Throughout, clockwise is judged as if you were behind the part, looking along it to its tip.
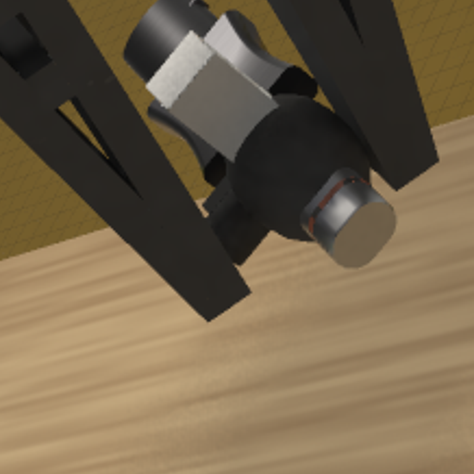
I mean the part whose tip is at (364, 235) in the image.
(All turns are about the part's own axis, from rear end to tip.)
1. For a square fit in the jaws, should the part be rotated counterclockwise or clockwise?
counterclockwise
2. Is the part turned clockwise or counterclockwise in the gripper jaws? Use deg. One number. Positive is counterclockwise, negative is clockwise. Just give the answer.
-18
